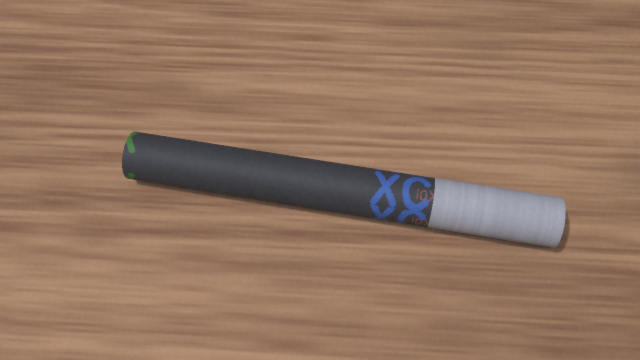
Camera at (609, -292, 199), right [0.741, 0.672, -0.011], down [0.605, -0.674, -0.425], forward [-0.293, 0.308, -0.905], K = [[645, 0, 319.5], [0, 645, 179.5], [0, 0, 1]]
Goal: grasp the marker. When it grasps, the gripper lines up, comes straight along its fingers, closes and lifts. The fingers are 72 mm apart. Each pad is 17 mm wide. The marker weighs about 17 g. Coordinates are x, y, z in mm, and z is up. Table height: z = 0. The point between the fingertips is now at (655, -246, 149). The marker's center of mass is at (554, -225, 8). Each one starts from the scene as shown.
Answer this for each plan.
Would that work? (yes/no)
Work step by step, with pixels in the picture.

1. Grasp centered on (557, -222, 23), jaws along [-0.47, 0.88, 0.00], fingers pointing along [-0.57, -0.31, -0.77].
Open fingertips: (325, 278) and (377, 71)
Their height above the table: 23 mm
Way in: clear.
Between the pads: nothing. They close 1 mm short of it.
Answer: no

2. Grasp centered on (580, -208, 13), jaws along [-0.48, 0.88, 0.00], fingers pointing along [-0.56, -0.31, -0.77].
Open fingertips: (418, 306) and (454, 100)
Their height above the table: 13 mm
Way in: clear.
The fingers overlap it by 11 mm from their tips.
Width at the pads: 15 mm
Once gripped, the pads press on it about 5° from head-on.
Weight: about 17 g
Center of mass: (339, 188)
The pads can hold that.
Answer: yes

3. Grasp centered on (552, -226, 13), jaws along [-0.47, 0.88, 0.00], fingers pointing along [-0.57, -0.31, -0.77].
Open fingertips: (305, 286) and (357, 87)
Their height above the table: 13 mm
Way in: clear.
The fingers overlap it by 12 mm from their tips.
Width at the pads: 15 mm
Once gripped, the pads press on it about 5° from head-on.
Weight: about 17 g
Center of mass: (339, 188)
The pads can hold that.
Answer: yes

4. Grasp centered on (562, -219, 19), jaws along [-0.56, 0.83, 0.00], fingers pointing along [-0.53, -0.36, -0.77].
Open fingertips: (356, 288) and (382, 79)
Their height above the table: 19 mm
Way in: clear.
The fingers overlap it by 4 mm from their tips.
They meet a corner or a slope.
That's too steep for friction to hold.
Answer: no

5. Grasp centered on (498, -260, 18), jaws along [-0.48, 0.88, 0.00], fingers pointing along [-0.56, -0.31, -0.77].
Open fingertips: (92, 245) and (172, 51)
Their height above the table: 18 mm
Way in: clear.
The fingers overlap it by 4 mm from their tips.
They meet a corner or a slope.
That's too steep for friction to hold.
Answer: no
